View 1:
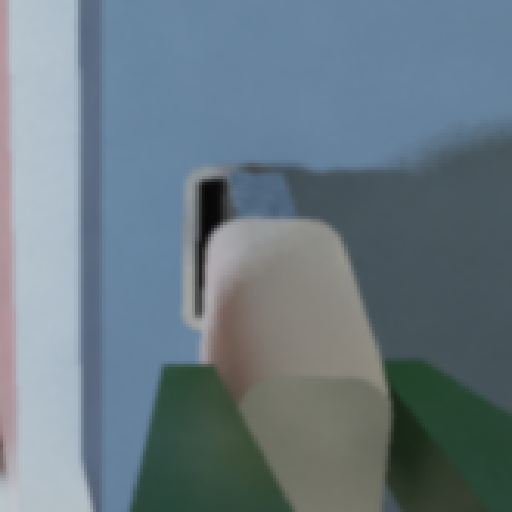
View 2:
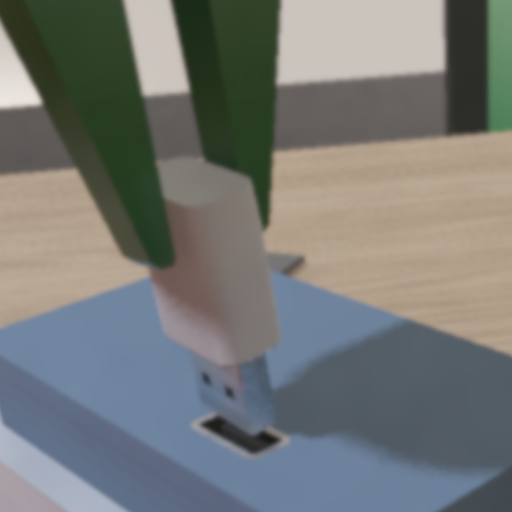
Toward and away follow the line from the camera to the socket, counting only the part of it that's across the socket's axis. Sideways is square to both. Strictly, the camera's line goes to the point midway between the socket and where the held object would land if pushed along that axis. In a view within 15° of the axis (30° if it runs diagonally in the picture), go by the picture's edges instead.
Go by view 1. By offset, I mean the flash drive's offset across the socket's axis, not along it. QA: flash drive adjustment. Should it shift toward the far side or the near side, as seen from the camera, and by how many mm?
Far side, 0.9 mm

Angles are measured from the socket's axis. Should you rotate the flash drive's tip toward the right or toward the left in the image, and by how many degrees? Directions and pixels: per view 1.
Toward the left, 6.7°

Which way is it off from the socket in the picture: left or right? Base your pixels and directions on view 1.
Right

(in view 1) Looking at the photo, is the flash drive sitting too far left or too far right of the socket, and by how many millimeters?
Too far right, 2.0 mm
